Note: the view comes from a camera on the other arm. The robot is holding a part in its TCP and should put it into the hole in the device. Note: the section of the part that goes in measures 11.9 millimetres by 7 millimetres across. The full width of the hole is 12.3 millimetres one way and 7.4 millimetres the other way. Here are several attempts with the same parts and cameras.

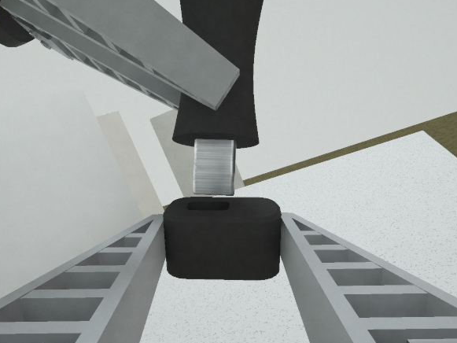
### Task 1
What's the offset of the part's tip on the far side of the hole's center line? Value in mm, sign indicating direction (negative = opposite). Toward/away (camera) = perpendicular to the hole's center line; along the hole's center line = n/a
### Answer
-0.4

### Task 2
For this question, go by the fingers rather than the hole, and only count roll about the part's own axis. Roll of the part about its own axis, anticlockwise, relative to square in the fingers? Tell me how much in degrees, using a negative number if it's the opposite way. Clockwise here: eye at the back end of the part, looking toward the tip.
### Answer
0.0

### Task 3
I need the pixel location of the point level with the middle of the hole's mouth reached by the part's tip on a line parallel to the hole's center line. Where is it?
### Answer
(214, 206)

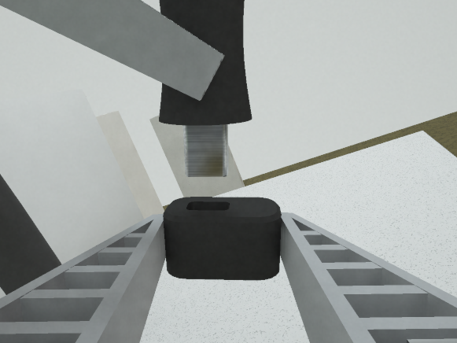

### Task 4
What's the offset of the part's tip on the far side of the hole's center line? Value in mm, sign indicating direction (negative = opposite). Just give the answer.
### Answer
0.0

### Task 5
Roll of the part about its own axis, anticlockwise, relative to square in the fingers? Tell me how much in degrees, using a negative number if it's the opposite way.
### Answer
0.0

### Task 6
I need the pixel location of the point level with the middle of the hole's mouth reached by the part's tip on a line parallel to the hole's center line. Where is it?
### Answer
(208, 205)

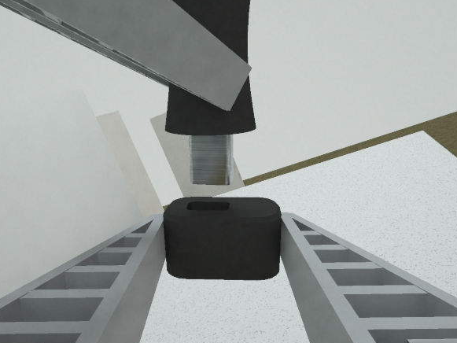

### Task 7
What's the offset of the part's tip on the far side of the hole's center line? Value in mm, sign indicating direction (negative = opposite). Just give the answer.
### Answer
1.5

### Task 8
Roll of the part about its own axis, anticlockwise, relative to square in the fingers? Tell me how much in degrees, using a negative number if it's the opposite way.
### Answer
-29.4

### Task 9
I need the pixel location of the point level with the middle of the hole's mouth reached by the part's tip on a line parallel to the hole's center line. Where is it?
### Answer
(212, 203)

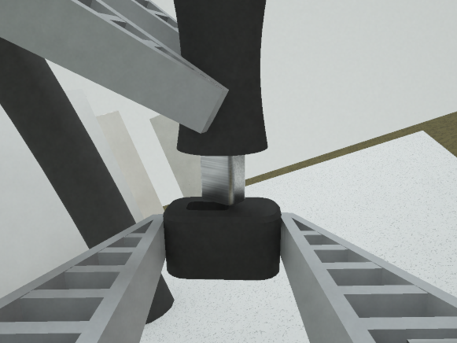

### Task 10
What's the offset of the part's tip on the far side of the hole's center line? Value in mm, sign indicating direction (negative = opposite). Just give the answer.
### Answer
-0.3

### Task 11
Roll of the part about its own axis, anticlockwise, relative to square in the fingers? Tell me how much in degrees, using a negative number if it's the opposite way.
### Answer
-17.7

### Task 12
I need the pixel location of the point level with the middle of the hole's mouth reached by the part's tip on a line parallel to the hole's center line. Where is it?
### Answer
(223, 205)

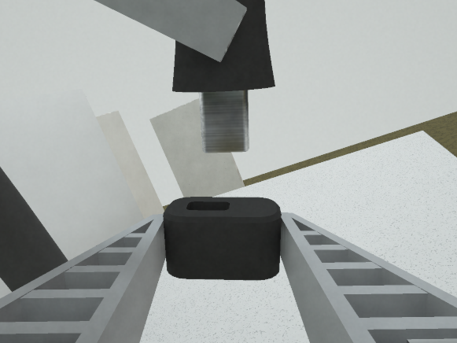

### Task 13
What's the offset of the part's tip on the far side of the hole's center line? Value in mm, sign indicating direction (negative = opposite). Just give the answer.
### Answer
-7.4

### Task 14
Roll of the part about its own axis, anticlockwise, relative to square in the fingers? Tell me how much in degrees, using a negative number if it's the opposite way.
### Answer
0.0

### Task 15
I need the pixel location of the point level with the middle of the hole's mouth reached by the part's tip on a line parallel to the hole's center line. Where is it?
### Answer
(227, 214)

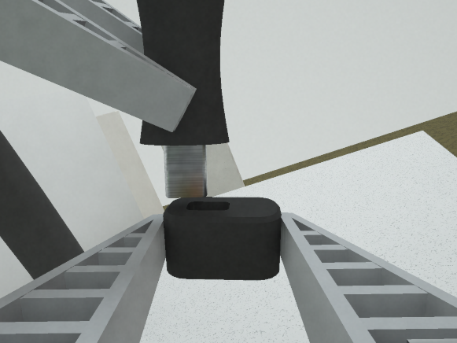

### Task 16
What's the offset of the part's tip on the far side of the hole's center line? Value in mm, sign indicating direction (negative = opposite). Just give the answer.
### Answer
1.1

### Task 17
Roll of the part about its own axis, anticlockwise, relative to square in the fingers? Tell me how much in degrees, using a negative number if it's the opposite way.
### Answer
13.2

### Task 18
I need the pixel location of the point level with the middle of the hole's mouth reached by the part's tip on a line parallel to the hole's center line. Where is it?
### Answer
(187, 205)

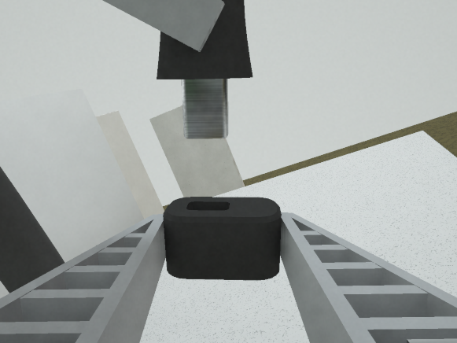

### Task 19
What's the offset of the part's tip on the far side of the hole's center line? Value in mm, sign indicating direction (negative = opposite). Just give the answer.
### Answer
0.0

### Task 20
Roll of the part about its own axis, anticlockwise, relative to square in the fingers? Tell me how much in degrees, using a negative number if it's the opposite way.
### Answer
0.0

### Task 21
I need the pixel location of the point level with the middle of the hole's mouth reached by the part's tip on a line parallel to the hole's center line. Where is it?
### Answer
(208, 205)

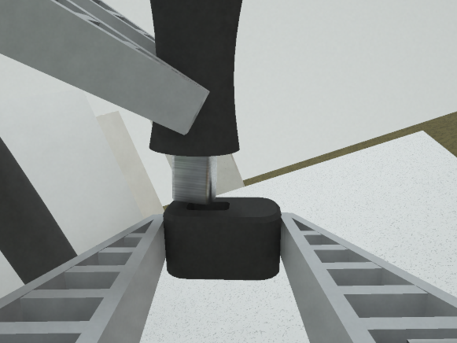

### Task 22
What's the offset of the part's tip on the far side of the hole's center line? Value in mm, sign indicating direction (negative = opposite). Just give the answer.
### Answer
0.8

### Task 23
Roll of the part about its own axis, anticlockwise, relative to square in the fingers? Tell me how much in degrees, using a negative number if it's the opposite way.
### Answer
-8.3

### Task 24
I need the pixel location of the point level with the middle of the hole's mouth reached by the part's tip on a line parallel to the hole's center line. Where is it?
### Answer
(194, 205)
